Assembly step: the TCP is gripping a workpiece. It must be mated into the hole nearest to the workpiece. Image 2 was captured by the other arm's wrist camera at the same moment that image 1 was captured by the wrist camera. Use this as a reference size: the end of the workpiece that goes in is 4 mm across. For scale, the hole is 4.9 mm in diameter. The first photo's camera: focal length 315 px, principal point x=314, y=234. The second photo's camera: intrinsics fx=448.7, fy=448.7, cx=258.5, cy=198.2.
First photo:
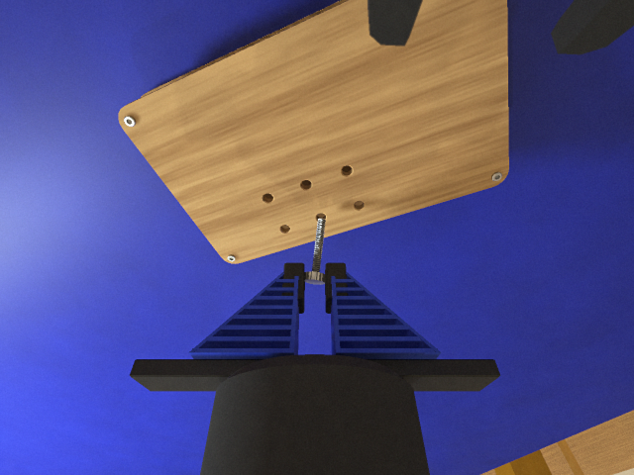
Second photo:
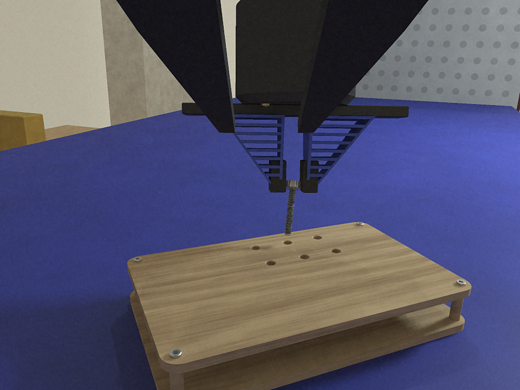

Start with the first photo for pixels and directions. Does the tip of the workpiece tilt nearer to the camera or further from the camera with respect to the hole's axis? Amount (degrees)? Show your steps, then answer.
If it were straight, the workpiece would be seen about 35° from end-on
It's seen about 66° from end-on
Its tail end leans 66 - 35 = 31° further from the camera, so its tip points nearer to the camera
Final answer: Nearer, 31 degrees
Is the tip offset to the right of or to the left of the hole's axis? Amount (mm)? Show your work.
Tip at x=321, y=219, hole at x=321, y=217
Gap along the axis ≈ 5.6 mm
Pushed straight in, it lands at x=321, y=213
Its miss has a component of 0.5 px to the right
Scale that way ≈ 2.01 px/mm
Offset = 0.5 / 2.01 = 0.2 mm
Final answer: Right, 0.2 mm
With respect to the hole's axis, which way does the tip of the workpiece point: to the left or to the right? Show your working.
Tip at x=321, y=219
30 mm back along its center line: x=314, y=280
If it were straight, that would be at x=323, y=262
The difference has a component of 9.3 px to the left
At about 2.34 px/mm, that's 9.3 / 2.34 = 4.0 mm
Its tail end leans asin(4.0 / 30) = 8° that way, so its tip points to the right
Final answer: Right
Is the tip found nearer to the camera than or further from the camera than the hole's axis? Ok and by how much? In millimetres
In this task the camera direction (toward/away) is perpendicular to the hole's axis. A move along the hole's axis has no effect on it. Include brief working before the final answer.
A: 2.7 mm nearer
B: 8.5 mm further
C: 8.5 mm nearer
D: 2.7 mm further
The first photo: tip at x=321, y=219, hole at x=321, y=217
The second photo: tip at x=287, y=235, hole at x=287, y=242
Let g be the gap along the axis, d the offset away from the first photo's camera, and s the offset to the right in the first photo
s ≈ 0.2 mm
In the first photo it looks 1.0 mm out along the axis: 0.57 g + 0.82 d = 1.0
In the second photo it looks 4.0 mm out along the axis: 0.91 g + 0.4 d - 0.06 s = 4.0
Solving: g = 5.6 mm, d = -2.7 mm
Final answer: A
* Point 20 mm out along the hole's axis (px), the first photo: x=322, y=243
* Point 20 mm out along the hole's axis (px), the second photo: x=288, y=209
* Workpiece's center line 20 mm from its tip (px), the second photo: x=291, y=200
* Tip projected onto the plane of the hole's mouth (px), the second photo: x=287, y=244
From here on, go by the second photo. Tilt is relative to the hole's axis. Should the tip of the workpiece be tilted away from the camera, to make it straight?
Yes
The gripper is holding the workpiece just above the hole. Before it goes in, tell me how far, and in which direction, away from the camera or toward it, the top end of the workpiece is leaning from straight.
31 degrees, away from the camera
